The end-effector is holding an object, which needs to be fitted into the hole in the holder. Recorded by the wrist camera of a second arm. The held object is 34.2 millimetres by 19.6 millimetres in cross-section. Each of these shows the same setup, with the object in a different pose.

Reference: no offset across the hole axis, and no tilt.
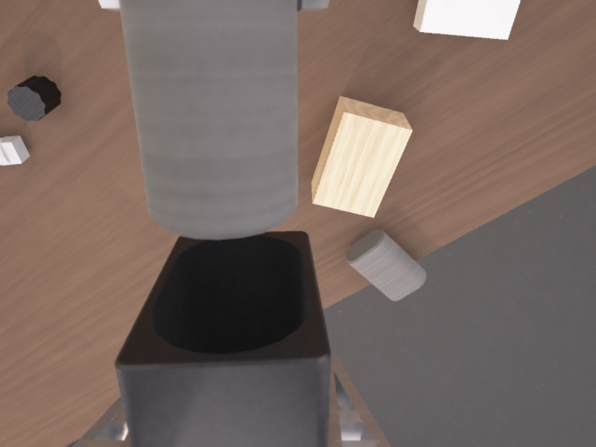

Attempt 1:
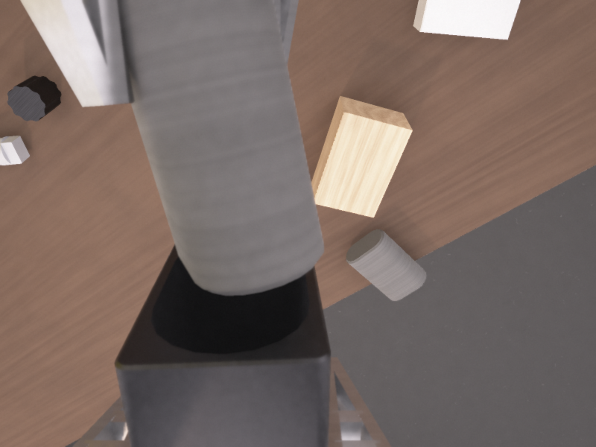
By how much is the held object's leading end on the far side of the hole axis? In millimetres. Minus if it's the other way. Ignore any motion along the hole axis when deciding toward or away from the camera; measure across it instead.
1.5

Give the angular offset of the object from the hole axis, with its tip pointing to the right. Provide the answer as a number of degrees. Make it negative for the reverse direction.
10.9

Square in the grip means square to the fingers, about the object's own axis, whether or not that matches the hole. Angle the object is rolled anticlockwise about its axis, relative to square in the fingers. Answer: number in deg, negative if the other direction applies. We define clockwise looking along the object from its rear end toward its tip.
-31.2

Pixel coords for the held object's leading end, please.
(246, 254)

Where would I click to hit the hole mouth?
(236, 279)

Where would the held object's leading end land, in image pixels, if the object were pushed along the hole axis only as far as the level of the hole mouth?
(247, 274)

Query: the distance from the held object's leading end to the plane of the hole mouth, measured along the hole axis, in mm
3.8

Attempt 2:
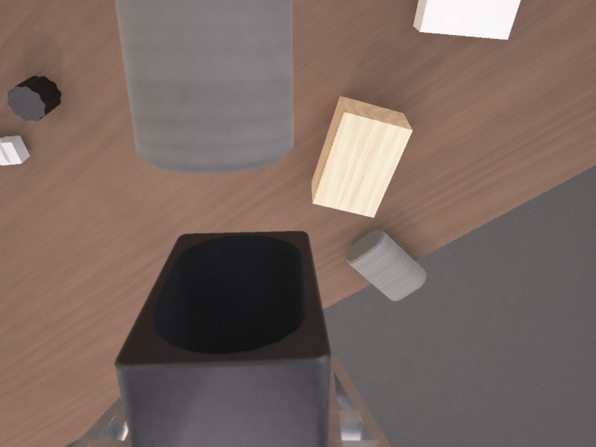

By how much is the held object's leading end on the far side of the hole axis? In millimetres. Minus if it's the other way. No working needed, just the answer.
0.4

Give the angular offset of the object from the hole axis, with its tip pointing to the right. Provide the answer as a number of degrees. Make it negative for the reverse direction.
0.0

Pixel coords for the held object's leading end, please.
(224, 145)

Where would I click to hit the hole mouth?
(236, 279)

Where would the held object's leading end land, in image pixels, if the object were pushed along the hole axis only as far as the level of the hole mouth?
(233, 279)

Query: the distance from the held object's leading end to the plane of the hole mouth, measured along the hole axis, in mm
22.1

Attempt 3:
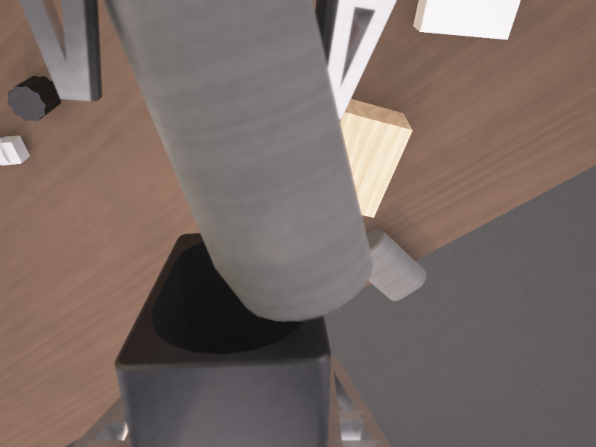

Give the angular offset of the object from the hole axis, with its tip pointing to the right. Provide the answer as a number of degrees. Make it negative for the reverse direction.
15.5

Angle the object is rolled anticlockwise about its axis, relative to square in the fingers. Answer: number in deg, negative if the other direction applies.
9.8

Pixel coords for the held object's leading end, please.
(286, 263)

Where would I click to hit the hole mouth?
(236, 279)

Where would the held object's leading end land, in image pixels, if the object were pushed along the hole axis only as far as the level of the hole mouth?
(286, 279)

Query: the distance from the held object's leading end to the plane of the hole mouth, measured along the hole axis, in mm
2.8

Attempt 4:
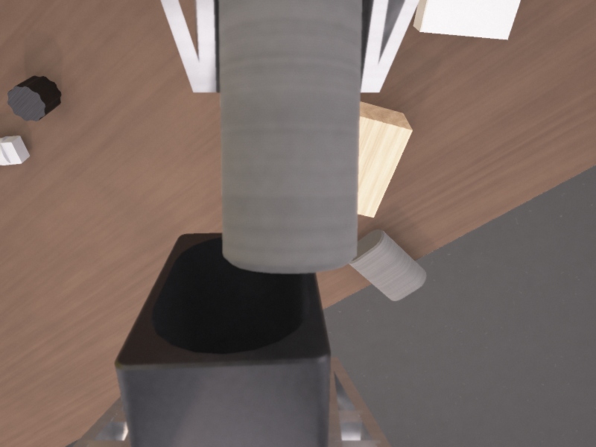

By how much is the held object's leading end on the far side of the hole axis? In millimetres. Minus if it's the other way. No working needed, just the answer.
1.3

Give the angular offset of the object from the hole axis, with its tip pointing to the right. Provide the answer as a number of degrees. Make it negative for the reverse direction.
-1.9

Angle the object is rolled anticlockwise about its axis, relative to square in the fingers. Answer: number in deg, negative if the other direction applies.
-11.5

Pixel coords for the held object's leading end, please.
(288, 250)

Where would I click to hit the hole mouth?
(236, 279)

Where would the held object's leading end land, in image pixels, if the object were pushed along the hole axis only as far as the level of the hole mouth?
(288, 273)

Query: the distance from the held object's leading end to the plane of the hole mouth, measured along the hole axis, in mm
4.2

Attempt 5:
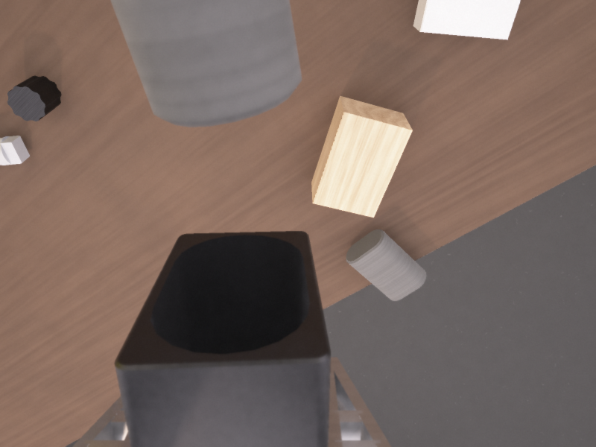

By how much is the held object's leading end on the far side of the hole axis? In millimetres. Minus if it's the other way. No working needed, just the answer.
3.1

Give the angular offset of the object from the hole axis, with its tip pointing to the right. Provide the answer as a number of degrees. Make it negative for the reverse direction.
11.4

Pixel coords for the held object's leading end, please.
(226, 82)

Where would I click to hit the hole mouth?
(236, 279)

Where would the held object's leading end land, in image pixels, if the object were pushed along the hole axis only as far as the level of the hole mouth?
(238, 270)

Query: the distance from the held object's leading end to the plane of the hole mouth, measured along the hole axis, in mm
30.6

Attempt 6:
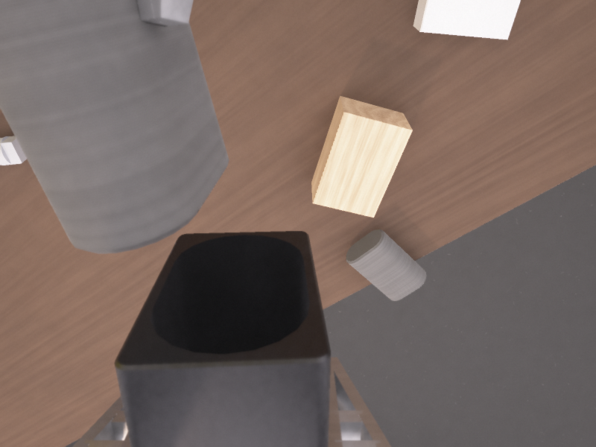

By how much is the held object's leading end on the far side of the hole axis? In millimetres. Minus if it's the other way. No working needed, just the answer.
7.4

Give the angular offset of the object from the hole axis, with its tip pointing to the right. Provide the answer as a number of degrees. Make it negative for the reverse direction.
12.4

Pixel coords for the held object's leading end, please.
(161, 199)

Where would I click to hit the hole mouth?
(236, 279)

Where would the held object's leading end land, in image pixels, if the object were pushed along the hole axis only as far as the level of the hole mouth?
(169, 267)

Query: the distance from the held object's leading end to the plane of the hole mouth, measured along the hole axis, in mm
12.4

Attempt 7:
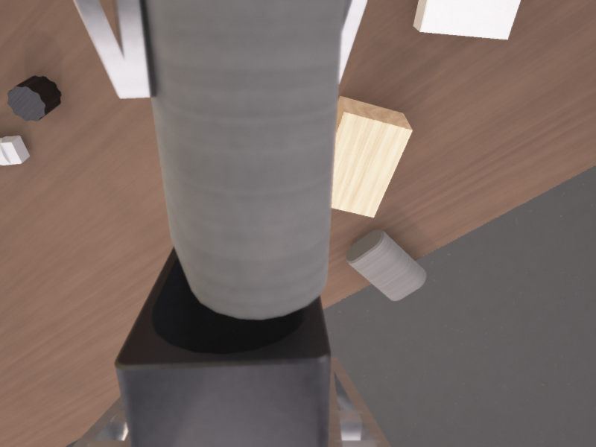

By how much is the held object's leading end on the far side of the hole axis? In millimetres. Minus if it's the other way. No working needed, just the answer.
-0.4

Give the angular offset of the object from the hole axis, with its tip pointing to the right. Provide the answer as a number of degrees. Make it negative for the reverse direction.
-0.2

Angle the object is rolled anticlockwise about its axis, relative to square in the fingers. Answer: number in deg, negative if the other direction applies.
0.1

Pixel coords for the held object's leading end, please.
(243, 254)

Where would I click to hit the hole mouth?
(236, 279)

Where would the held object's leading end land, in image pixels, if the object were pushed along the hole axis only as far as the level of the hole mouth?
(244, 280)

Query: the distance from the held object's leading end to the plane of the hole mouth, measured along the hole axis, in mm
4.6
